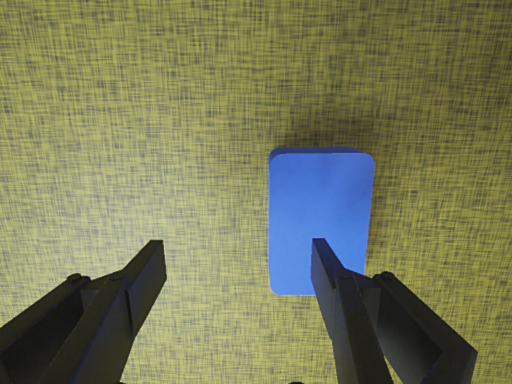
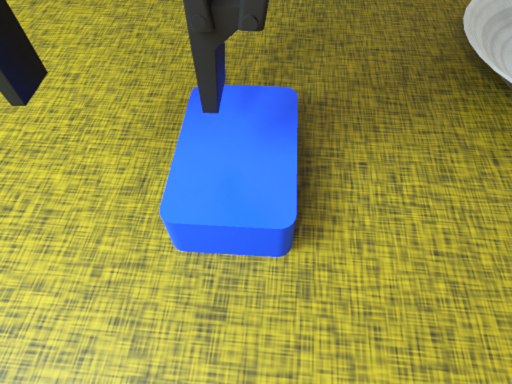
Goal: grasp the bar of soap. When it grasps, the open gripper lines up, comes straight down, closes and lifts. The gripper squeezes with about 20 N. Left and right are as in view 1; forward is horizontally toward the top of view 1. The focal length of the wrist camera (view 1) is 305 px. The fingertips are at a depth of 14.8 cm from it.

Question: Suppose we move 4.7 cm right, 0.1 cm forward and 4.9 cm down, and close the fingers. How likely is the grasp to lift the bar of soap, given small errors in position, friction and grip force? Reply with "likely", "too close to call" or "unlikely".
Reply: likely
